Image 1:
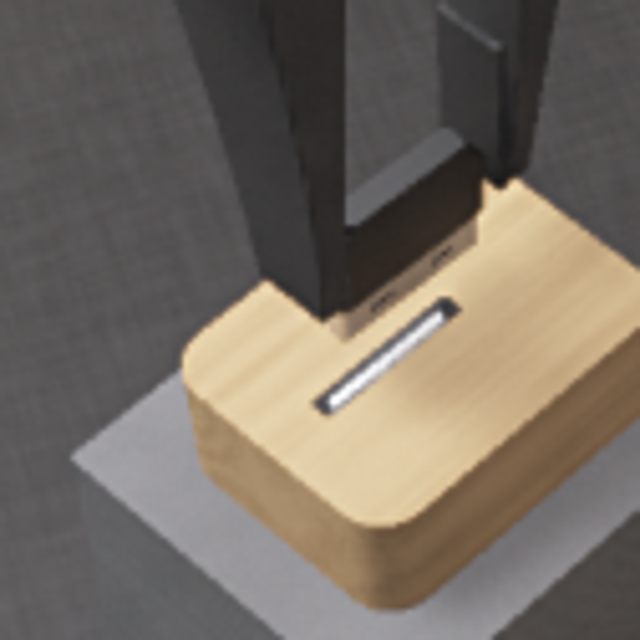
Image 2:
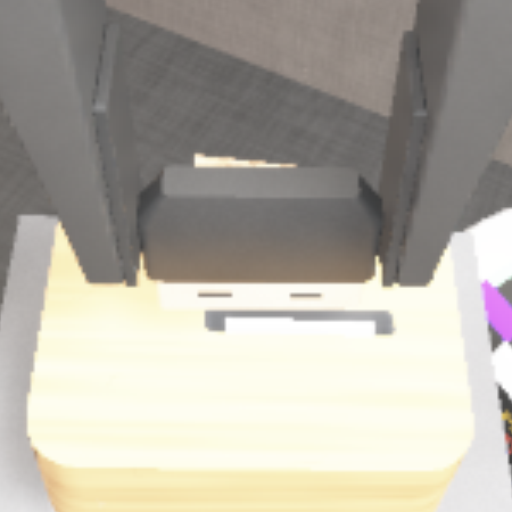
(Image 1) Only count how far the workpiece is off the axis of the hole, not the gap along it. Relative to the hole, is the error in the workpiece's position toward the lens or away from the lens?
Away from the lens
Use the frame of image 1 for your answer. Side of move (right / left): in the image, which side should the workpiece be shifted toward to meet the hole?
Left
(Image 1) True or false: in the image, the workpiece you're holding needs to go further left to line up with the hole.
True
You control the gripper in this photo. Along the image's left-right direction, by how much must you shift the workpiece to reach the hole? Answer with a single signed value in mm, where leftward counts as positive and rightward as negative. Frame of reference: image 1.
+4.3 mm
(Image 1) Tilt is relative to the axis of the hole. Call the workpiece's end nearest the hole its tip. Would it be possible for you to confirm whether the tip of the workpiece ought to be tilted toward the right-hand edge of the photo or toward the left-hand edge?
It ought to be tilted toward the right-hand edge.
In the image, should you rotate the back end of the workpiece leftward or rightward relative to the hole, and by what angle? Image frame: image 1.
Leftward, 2.3°
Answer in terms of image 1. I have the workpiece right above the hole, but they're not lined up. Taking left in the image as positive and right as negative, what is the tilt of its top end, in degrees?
-2.3°
